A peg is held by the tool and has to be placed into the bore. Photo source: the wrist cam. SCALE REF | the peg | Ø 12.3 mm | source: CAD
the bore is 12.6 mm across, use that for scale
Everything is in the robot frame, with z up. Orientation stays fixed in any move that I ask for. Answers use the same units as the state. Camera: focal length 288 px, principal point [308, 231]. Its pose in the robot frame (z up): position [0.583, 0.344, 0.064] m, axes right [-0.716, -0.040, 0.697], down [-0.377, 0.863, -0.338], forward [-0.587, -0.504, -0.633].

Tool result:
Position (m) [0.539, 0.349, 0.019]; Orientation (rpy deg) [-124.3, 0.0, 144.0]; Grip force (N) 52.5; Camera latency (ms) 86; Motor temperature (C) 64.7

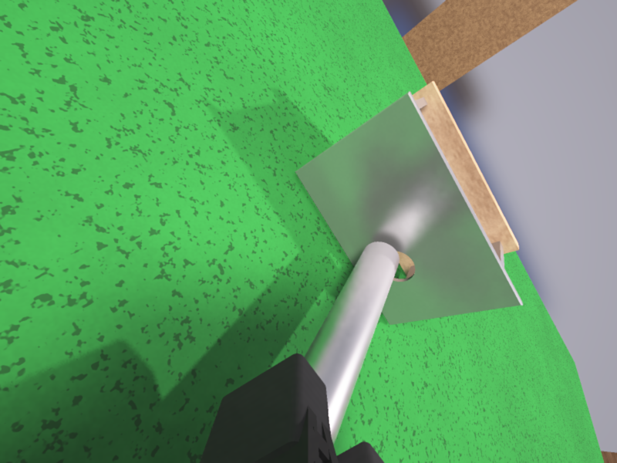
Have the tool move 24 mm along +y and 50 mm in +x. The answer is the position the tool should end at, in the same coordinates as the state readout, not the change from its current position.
[0.589, 0.373, 0.019]

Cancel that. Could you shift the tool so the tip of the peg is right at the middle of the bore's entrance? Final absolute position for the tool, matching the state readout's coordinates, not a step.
[0.532, 0.351, 0.020]
